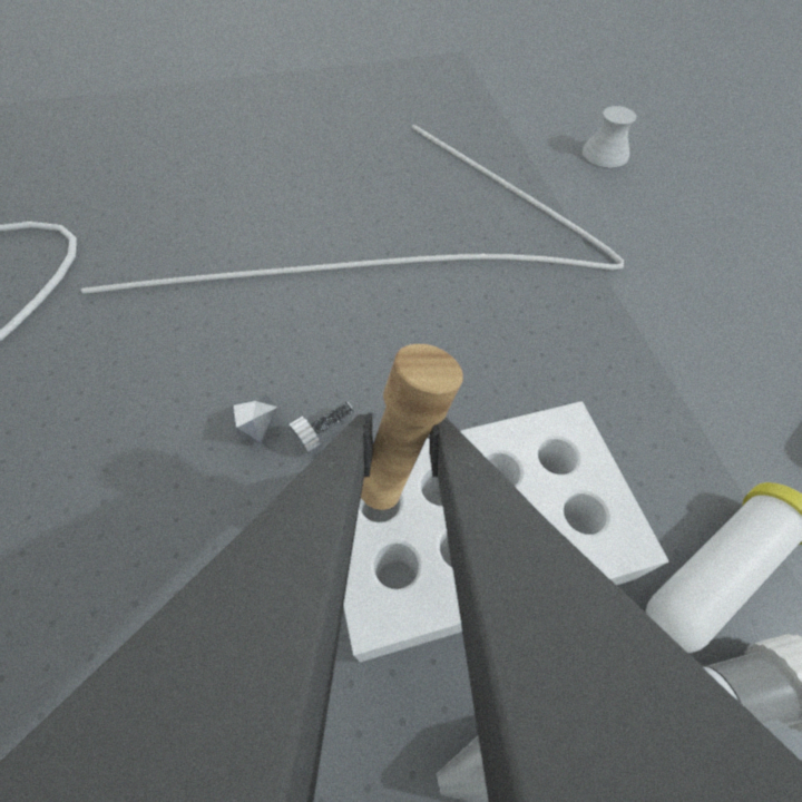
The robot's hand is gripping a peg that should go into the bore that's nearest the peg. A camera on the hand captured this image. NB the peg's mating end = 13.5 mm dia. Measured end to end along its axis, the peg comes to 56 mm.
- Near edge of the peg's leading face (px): (380, 507)
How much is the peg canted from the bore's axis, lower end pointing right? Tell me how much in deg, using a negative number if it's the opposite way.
-16
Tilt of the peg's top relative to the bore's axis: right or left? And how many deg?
Right, 16°
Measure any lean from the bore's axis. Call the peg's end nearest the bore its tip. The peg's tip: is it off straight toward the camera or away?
Toward, by 11°.
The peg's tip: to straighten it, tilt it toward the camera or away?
Away, by 11°.
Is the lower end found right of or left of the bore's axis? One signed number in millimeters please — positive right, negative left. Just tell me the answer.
-0.3
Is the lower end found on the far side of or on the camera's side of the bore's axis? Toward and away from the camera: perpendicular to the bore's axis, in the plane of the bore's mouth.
Camera's side
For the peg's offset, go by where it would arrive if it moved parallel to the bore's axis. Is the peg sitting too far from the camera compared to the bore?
No
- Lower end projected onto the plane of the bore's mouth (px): (379, 504)
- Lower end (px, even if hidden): (378, 493)
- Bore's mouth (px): (379, 501)
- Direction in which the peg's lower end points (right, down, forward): [-0.25, 0.68, 0.69]
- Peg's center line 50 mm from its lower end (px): (422, 383)
